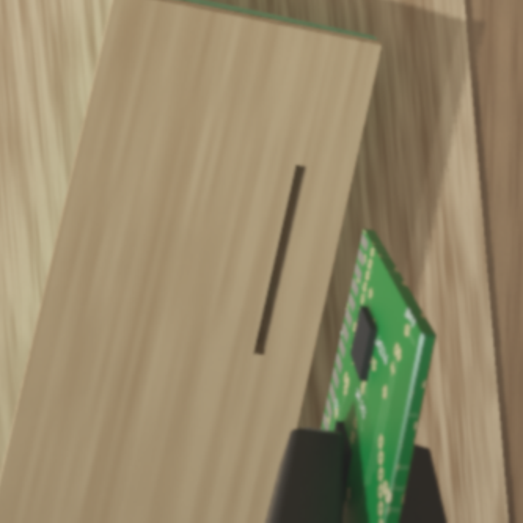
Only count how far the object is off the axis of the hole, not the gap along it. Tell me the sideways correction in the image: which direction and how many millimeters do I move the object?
Left, 4.0 mm
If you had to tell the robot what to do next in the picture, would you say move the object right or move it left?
I'd say move it left.
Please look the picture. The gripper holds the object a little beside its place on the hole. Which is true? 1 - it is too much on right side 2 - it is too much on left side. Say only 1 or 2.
1
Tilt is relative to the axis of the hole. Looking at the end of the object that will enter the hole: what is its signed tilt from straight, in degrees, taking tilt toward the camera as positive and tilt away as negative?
-2°
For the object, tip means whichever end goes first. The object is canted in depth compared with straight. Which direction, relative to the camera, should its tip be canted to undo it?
Toward the camera
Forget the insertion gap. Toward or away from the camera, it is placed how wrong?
Too much toward the camera
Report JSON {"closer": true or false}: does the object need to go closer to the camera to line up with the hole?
{"closer": false}
